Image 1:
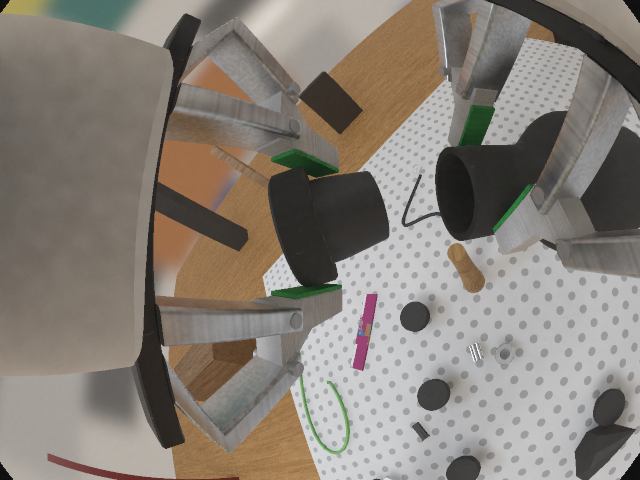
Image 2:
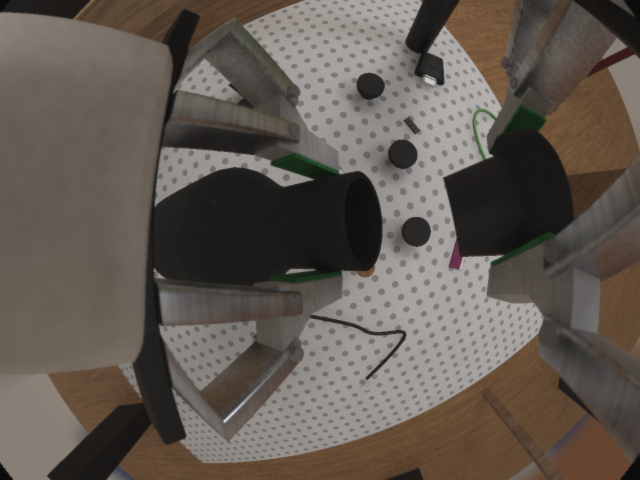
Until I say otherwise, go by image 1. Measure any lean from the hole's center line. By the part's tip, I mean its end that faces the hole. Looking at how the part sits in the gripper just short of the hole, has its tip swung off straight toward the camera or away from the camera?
Its tip has swung 3° away from the camera.
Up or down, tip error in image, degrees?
Up 8°
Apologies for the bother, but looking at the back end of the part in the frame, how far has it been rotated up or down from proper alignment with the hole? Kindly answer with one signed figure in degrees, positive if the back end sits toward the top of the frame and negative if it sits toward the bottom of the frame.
-8°
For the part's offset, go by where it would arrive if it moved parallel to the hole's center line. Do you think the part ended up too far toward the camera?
No
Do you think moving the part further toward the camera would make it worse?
No
